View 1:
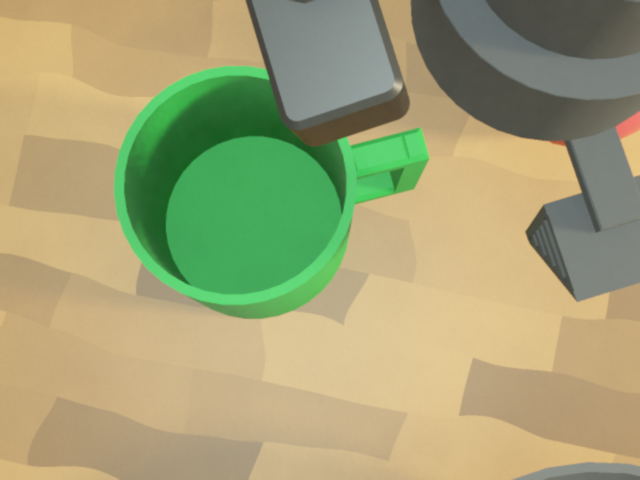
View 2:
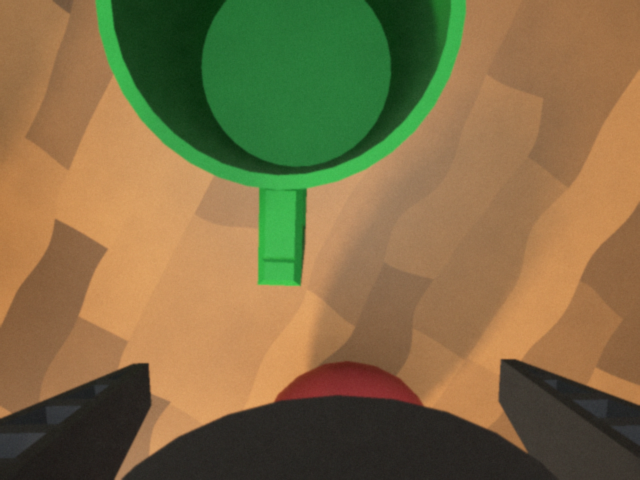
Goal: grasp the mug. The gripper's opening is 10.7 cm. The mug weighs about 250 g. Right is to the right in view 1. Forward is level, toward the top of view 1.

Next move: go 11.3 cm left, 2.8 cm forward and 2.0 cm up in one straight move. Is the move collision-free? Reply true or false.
false
